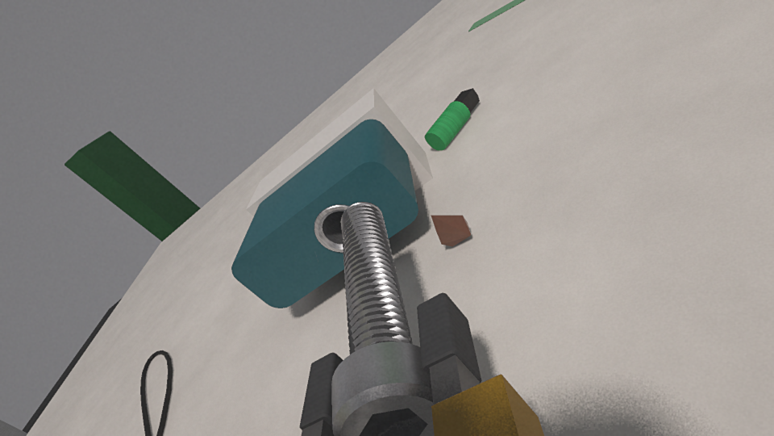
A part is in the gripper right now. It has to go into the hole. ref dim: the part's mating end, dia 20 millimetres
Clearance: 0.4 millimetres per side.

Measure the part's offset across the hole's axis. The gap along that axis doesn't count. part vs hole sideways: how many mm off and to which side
9.7 mm, right

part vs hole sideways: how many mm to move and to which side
9.7 mm, left

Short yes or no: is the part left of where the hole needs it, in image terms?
No

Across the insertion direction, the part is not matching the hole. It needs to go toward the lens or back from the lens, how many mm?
Back from the lens, 21.4 mm.

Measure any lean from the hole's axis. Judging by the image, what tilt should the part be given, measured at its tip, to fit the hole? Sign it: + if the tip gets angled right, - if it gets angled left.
5°
